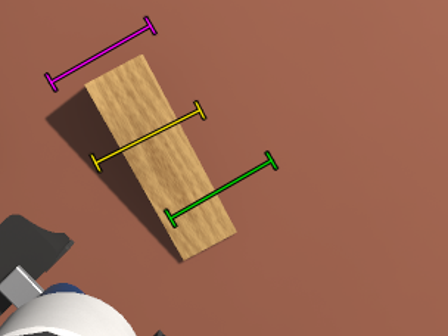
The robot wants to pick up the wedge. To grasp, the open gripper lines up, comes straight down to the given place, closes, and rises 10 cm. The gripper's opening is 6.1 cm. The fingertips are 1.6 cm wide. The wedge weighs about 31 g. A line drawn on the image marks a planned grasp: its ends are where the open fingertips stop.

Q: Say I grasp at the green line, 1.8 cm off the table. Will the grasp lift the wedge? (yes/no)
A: no
